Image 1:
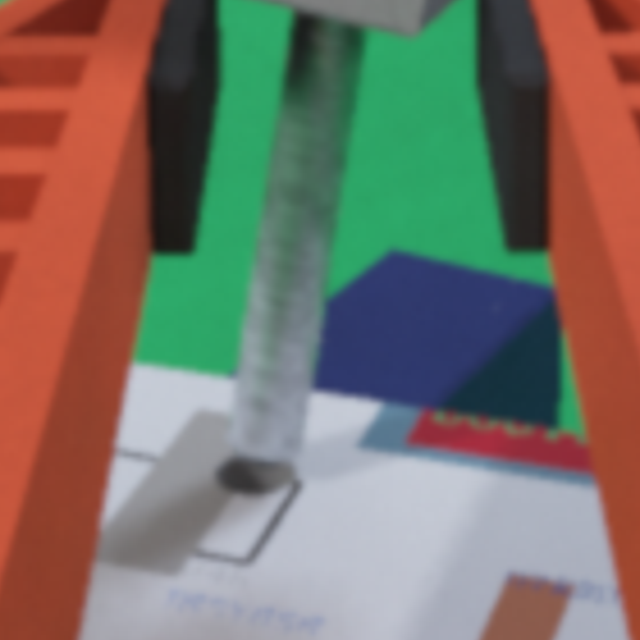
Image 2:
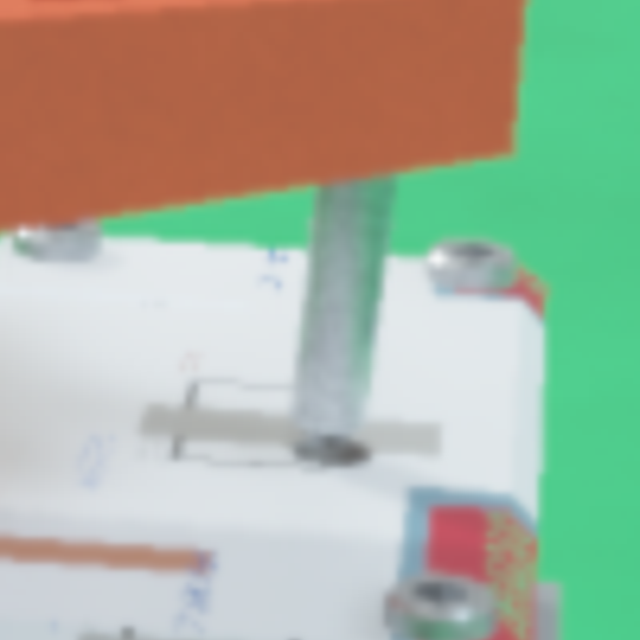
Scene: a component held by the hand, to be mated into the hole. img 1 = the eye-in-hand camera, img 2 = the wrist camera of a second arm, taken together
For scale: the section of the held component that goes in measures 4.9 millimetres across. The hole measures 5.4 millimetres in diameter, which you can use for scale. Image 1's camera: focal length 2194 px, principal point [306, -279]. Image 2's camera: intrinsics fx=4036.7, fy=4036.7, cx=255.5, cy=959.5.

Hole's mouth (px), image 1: [255, 473]
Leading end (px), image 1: [262, 453]
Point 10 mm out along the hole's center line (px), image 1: [253, 330]
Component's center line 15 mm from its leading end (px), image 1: [296, 235]
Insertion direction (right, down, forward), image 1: [0.01, 0.98, 0.19]
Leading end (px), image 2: [326, 428]
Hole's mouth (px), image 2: [332, 452]
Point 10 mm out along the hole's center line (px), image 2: [341, 299]
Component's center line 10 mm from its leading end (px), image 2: [344, 284]
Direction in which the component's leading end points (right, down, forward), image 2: [-0.10, 0.81, 0.58]
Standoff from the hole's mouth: 2 mm
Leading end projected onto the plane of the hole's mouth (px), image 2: [324, 455]
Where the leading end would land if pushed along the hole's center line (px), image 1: [263, 478]
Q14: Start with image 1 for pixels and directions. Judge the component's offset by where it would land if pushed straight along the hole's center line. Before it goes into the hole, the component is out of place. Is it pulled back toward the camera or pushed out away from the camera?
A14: Pulled back
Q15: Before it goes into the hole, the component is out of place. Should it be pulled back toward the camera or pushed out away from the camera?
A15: Pushed out
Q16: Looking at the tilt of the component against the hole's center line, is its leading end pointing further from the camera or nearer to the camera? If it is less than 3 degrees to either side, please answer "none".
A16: none
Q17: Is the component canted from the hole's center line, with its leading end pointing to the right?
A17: No
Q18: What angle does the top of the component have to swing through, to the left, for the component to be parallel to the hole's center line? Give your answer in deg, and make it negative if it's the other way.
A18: 9.2
